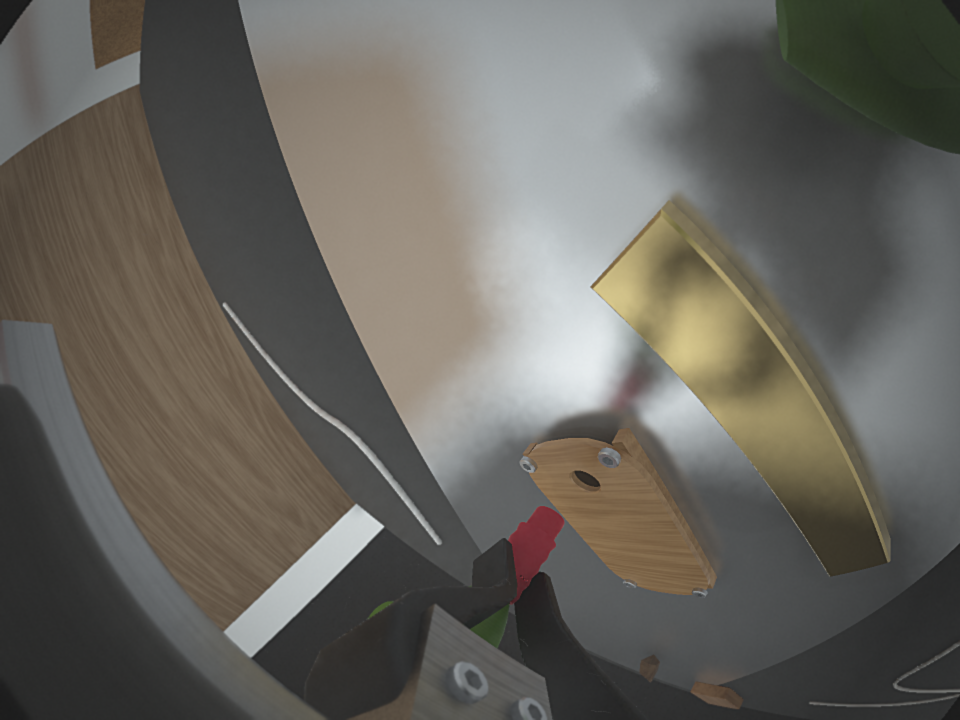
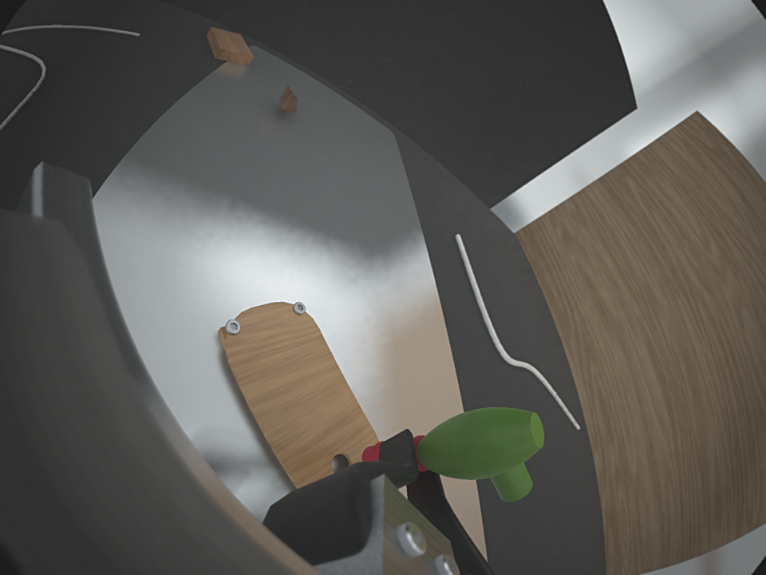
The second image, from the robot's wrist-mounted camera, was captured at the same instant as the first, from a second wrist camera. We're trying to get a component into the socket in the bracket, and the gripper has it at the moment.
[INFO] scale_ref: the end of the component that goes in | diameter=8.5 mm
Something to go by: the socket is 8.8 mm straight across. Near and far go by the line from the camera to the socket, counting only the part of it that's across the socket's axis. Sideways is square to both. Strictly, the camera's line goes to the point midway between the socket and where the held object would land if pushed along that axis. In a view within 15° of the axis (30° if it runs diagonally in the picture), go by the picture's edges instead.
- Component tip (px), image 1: x=550, y=515
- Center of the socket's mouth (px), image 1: x=585, y=482
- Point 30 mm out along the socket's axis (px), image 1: x=523, y=575
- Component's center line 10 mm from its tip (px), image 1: x=529, y=545
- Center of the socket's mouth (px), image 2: x=342, y=465
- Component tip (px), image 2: x=371, y=457
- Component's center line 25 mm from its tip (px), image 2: x=427, y=452
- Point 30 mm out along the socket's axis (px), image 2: x=401, y=462
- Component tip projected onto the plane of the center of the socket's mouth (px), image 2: x=350, y=458
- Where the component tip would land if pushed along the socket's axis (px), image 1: x=572, y=482
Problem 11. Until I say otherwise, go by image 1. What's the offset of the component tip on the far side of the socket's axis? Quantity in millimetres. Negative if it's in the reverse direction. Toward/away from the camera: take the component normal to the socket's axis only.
3.4
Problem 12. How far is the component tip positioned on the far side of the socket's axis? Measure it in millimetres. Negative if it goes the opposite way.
3.4
